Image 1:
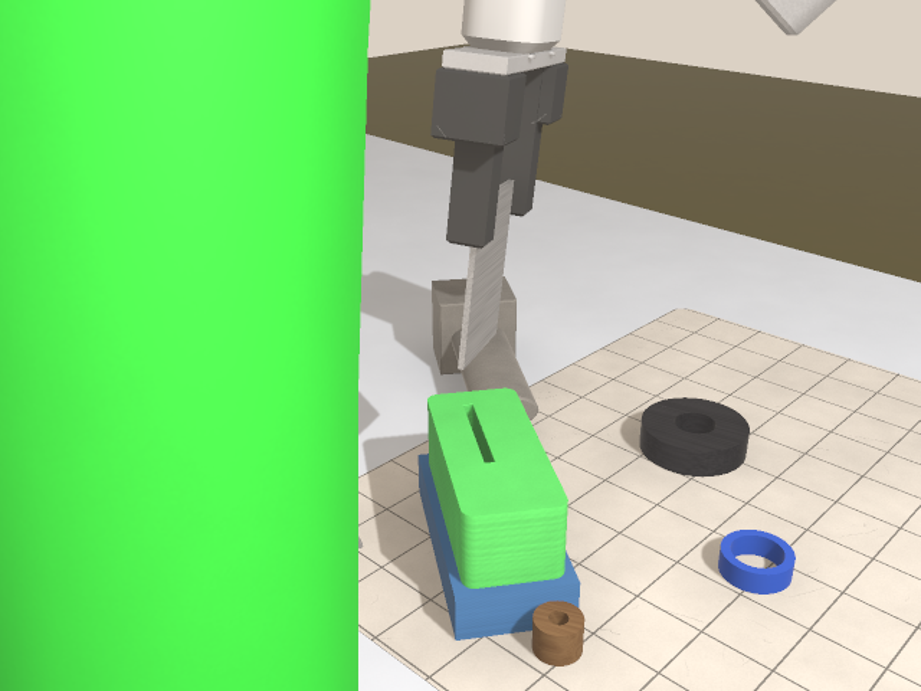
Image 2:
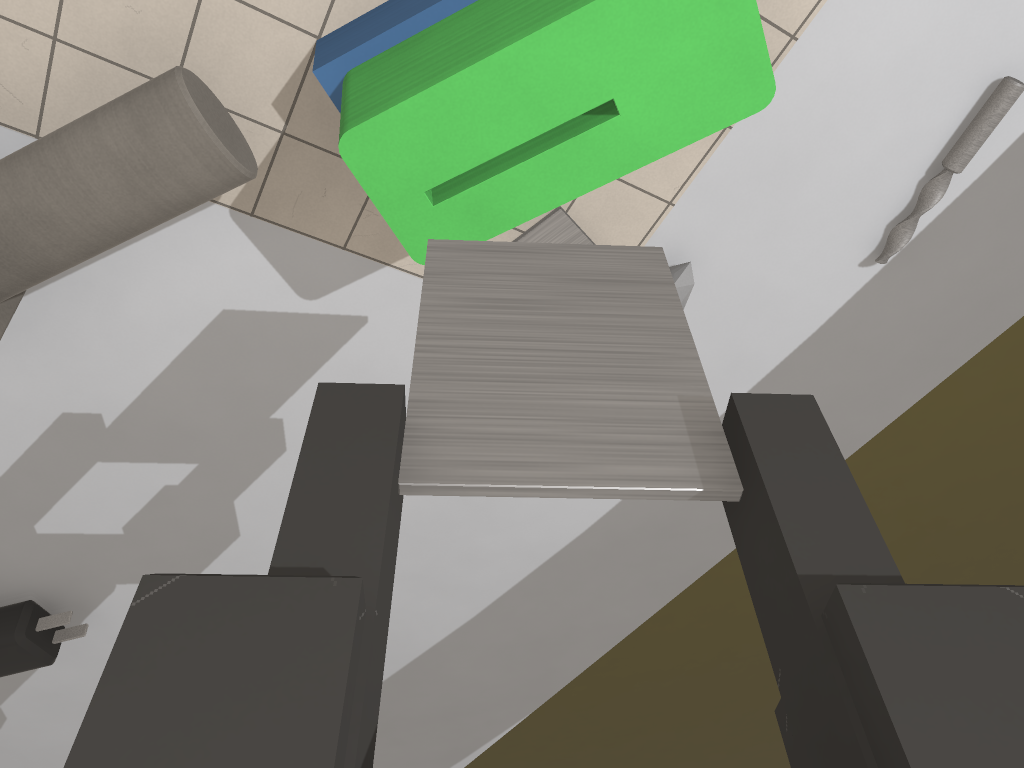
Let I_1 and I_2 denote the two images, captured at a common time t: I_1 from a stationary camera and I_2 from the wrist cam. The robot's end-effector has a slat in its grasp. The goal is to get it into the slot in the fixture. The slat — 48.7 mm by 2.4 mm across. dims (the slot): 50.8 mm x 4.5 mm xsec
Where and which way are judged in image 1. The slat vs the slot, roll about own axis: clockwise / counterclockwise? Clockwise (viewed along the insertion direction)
Clockwise
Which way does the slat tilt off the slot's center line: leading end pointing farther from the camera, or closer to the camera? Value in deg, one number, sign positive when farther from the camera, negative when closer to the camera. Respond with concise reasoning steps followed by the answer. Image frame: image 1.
Leading end at (478, 350)
30 mm back along its center line: (485, 283)
If it were straight, that would be at (478, 285)
The difference has a component of 2.2 px farther from the camera
At about 0.9 px/mm, that's 2.2 / 0.9 = 2.4 mm
Its tail end leans asin(2.4 / 30) = 5° that way, so its leading end points closer to the camera
=> -5
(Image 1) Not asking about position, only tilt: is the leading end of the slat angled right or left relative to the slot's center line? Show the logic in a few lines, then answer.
Leading end at (478, 350)
30 mm back along its center line: (485, 283)
If it were straight, that would be at (478, 285)
The difference has a component of 7.3 px right
At about 2.42 px/mm, that's 7.3 / 2.42 = 3.0 mm
Its tail end leans asin(3.0 / 30) = 6° that way, so its leading end points left
=> Left
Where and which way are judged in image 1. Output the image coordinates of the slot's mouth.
(478, 431)
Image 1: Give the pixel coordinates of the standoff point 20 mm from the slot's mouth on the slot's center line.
(478, 392)
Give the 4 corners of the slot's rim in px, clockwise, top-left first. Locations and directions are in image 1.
(463, 404), (472, 404), (495, 461), (484, 462)
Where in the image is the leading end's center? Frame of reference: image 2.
(545, 247)
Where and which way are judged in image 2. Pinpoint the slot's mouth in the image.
(520, 154)
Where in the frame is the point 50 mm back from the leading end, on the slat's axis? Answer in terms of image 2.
(562, 403)
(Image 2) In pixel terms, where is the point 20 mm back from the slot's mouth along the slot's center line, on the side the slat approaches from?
(531, 197)
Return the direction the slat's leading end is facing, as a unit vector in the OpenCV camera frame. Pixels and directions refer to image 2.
[-0.02, -0.63, 0.78]
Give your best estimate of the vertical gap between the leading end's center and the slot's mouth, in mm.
40.3 mm
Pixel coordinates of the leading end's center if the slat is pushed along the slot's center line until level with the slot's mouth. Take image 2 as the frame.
(520, 155)
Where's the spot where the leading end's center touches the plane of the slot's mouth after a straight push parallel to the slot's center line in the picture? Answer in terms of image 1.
(478, 431)
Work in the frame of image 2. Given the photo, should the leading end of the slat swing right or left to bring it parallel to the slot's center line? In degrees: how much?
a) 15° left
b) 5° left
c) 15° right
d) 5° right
b
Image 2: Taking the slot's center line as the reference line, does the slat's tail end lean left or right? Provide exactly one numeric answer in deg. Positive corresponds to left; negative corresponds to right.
5
